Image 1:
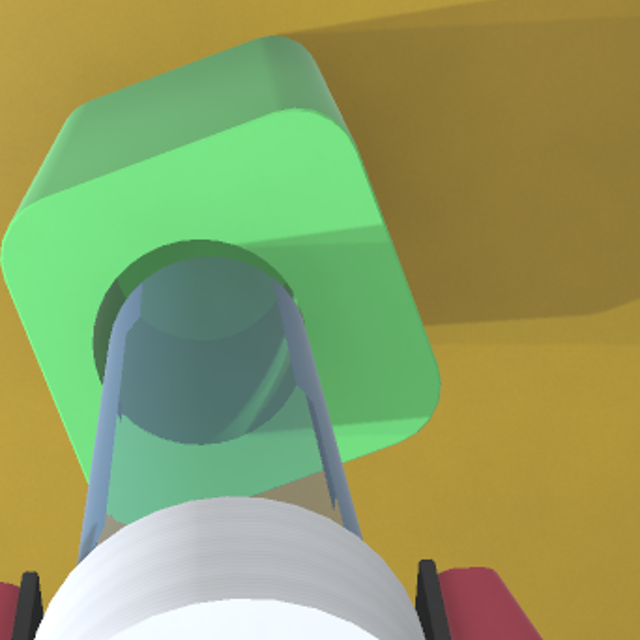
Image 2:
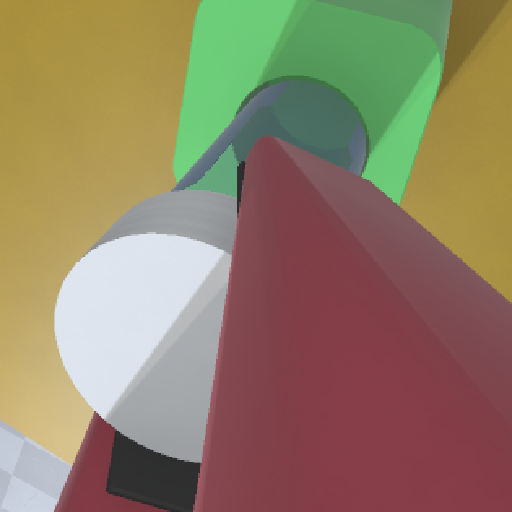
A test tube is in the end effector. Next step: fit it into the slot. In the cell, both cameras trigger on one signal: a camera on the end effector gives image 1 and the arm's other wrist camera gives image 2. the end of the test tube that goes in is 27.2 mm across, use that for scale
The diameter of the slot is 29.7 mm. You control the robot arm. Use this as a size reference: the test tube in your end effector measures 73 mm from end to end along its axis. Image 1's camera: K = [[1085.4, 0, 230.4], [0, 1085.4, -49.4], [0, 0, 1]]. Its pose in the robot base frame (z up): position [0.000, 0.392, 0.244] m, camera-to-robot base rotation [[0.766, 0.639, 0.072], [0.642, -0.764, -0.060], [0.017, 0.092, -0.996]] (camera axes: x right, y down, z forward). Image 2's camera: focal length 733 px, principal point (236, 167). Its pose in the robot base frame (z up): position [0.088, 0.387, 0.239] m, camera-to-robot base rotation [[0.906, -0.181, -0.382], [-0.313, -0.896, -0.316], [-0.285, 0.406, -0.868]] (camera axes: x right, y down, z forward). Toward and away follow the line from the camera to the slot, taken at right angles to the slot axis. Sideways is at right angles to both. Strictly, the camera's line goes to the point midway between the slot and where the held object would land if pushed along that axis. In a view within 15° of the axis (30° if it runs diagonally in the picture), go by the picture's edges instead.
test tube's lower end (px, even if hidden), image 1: (208, 350)
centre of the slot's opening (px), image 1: (199, 343)
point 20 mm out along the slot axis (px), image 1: (197, 418)
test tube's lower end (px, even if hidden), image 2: (300, 142)
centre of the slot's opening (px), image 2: (298, 143)
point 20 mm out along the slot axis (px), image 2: (276, 183)
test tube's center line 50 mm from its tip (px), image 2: (232, 260)
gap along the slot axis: 2.0 mm
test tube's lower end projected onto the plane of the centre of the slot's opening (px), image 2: (302, 139)
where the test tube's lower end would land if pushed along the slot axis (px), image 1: (208, 343)
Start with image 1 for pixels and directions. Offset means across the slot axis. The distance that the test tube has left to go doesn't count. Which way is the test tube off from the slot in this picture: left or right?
right
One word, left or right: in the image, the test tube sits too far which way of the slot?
right
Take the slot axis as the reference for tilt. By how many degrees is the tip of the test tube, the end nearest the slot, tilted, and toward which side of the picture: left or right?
2° to the left
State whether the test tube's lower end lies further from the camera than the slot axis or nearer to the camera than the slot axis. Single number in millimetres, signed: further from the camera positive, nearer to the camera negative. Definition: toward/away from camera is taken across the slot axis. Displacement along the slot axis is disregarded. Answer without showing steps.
+0.1
